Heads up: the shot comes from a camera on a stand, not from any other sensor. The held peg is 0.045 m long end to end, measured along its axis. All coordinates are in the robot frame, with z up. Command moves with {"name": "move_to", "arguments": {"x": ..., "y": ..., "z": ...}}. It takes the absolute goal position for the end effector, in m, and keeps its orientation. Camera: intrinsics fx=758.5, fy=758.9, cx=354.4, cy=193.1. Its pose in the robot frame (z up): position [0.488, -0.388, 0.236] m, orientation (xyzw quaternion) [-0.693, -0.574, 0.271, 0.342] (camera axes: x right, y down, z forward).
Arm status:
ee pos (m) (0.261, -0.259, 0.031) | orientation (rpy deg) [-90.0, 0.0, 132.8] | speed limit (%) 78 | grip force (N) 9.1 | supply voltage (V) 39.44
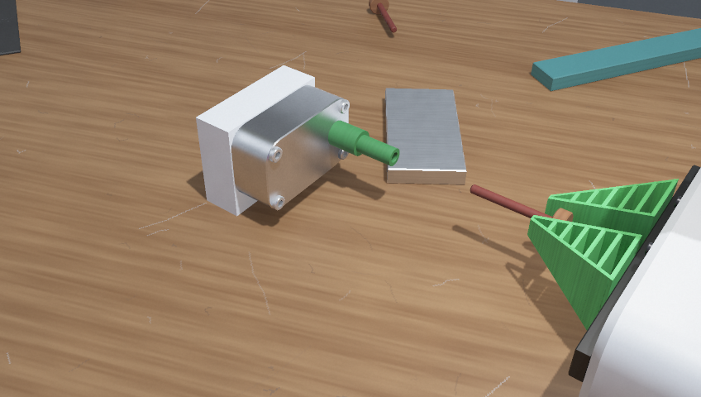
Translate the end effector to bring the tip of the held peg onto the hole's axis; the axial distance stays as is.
{"name": "move_to", "arguments": {"x": 0.262, "y": -0.260, "z": 0.031}}

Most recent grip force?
9.1 N
